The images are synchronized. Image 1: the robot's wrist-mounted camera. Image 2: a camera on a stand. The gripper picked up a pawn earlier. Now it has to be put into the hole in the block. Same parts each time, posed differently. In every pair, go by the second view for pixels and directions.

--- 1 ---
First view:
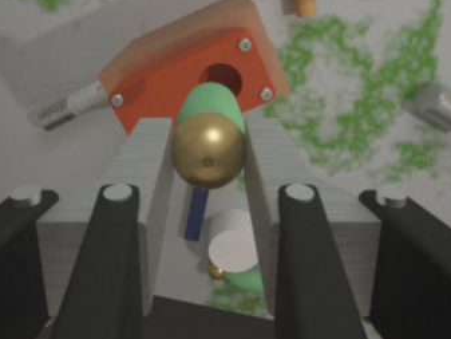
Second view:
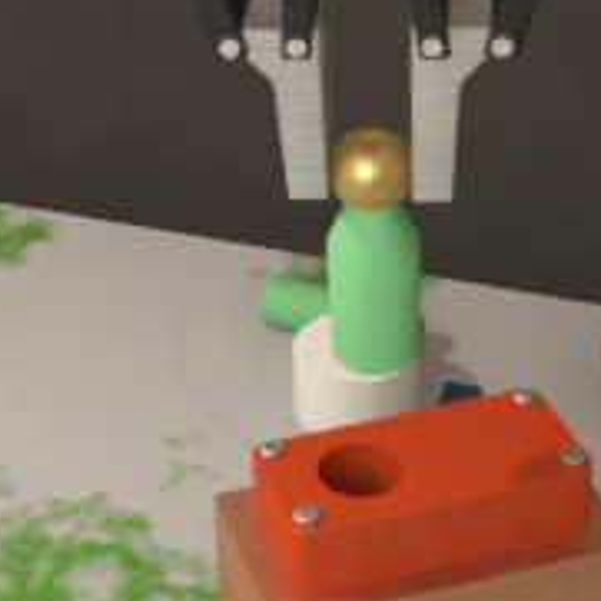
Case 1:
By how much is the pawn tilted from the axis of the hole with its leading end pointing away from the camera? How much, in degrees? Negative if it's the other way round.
12

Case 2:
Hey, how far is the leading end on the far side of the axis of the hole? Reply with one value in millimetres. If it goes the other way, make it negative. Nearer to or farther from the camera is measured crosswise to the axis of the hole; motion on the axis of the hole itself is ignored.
-4.0

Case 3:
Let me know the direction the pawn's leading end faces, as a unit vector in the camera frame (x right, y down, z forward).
[0.11, 0.75, 0.66]

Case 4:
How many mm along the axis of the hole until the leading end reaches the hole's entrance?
44.0 mm

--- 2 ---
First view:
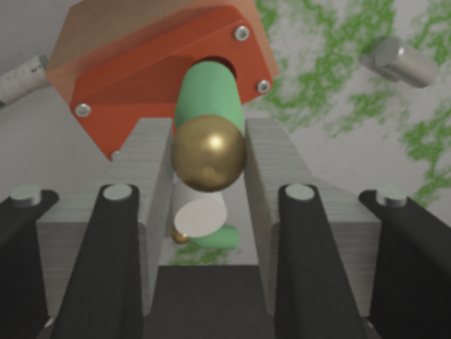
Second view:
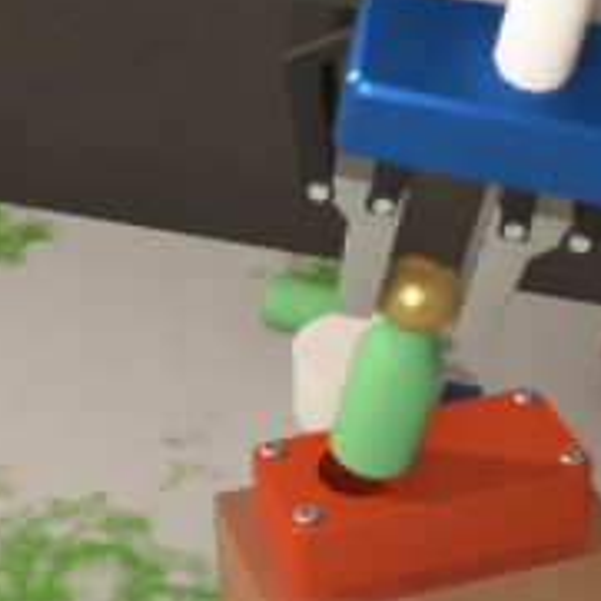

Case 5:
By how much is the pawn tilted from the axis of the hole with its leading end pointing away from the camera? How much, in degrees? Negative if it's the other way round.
14

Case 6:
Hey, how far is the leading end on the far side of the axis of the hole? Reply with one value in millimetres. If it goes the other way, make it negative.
-2.2

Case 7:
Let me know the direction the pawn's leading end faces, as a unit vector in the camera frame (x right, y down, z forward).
[-0.09, 0.71, 0.70]

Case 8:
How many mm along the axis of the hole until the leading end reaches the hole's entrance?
10.2 mm

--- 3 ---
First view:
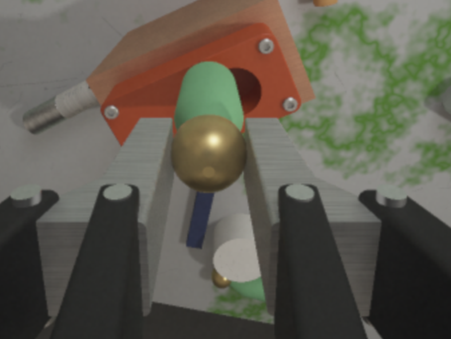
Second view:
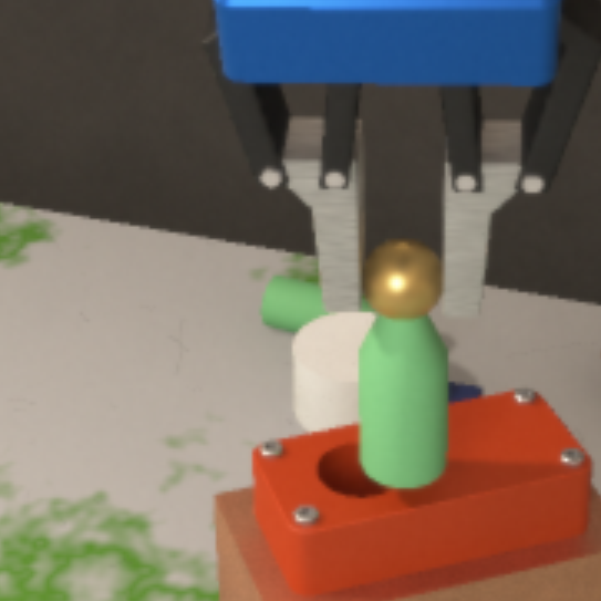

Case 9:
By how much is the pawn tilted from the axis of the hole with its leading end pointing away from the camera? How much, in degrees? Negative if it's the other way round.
5

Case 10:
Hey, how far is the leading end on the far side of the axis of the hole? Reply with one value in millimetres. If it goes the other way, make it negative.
-6.8

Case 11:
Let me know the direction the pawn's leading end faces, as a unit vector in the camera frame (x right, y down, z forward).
[0.09, 0.82, 0.56]

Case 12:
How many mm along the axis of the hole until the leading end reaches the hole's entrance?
9.1 mm

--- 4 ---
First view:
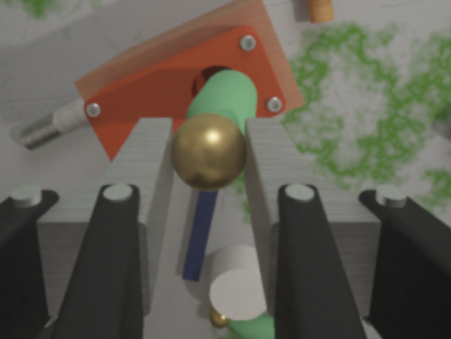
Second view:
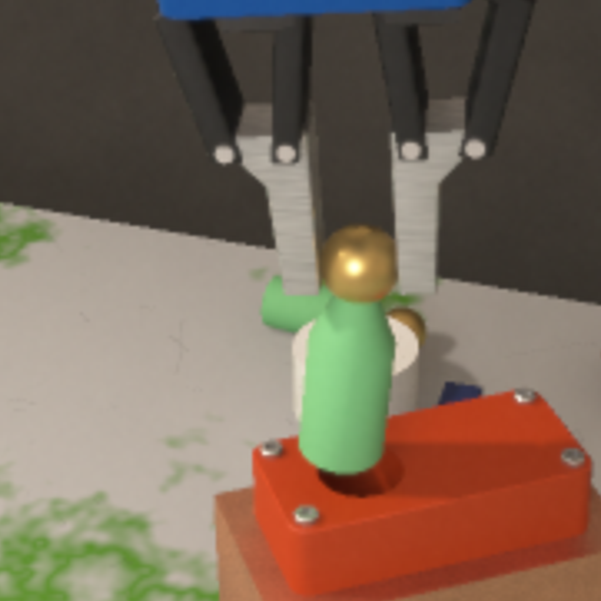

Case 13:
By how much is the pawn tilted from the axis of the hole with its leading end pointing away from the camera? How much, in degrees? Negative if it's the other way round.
3

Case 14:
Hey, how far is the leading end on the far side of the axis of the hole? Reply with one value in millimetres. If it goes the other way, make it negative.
0.3

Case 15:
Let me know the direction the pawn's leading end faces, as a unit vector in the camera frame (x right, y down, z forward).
[-0.02, 0.84, 0.54]

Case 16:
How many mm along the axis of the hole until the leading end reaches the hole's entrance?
7.6 mm
